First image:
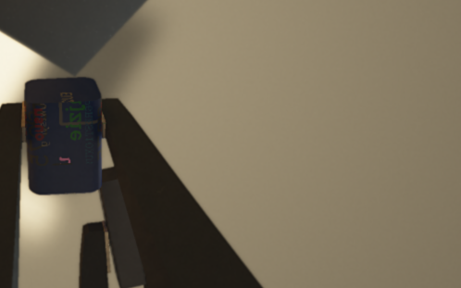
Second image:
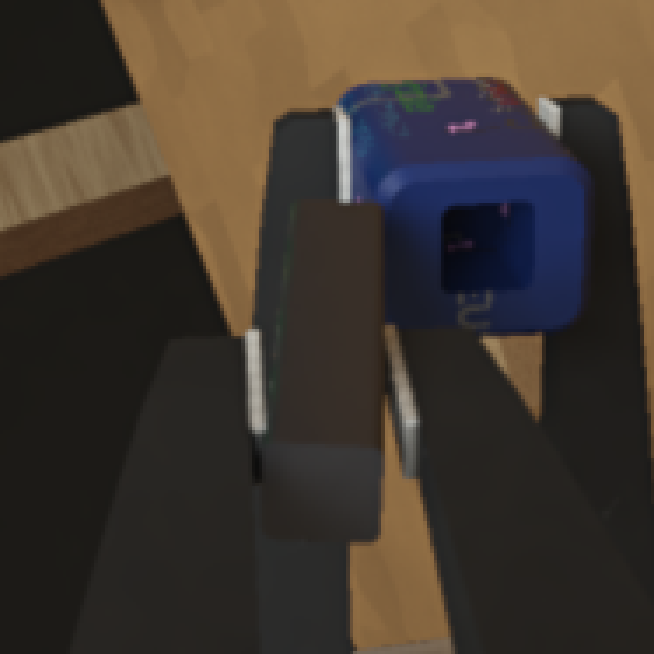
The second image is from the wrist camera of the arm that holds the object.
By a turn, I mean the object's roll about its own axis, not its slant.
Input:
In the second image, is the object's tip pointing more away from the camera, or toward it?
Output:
away
